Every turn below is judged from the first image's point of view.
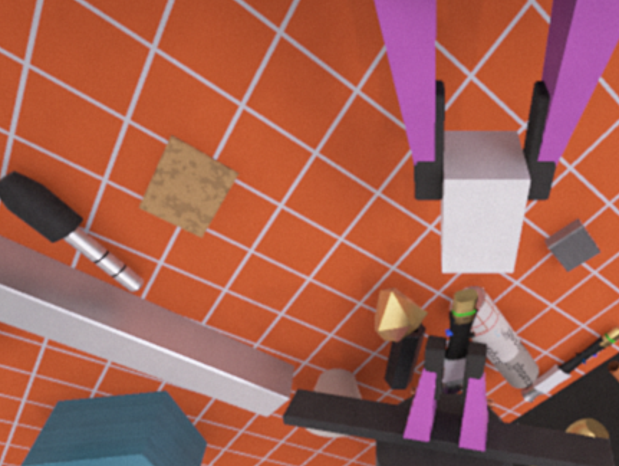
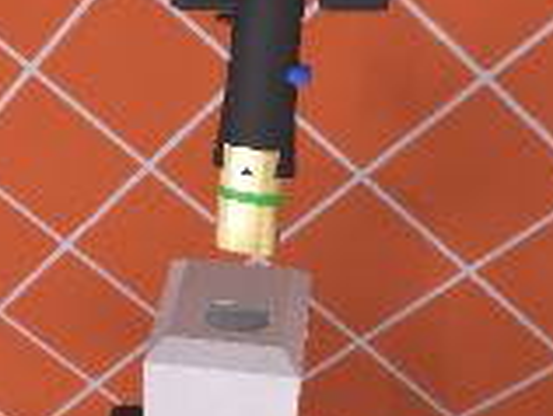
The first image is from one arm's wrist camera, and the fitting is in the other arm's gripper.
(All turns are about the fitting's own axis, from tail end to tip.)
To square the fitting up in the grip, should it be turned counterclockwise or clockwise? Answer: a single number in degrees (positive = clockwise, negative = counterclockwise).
+23
